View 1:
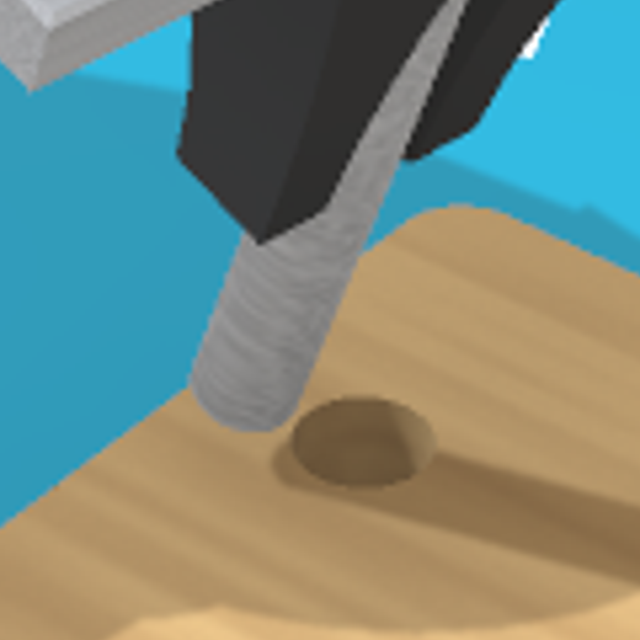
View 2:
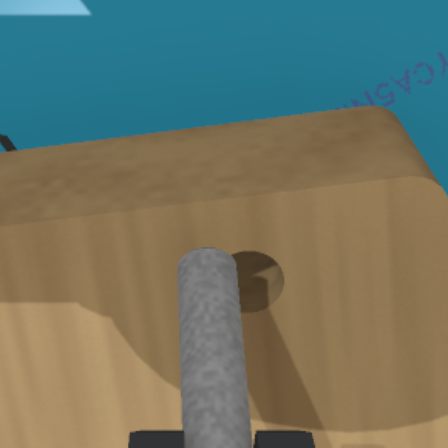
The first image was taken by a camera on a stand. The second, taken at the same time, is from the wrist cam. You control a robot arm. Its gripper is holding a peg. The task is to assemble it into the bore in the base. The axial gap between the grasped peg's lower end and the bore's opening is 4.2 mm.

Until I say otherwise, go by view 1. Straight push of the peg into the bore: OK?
Not yet. Swing the peg's back end 14° to the left and 14° further from the camera, pivoting on its tip. Shift the peg 8.9 mm to the right. Then slide it straight in.
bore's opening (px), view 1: (363, 441)
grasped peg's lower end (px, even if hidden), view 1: (241, 395)
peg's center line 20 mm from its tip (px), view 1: (309, 223)
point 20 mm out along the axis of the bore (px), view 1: (369, 218)
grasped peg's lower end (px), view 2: (206, 261)
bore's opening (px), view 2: (247, 282)
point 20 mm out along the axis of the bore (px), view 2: (263, 375)
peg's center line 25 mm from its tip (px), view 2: (216, 434)
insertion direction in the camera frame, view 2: [0.01, -0.36, 0.93]
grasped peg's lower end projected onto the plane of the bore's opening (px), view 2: (204, 245)
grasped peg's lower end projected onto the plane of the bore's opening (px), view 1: (241, 439)
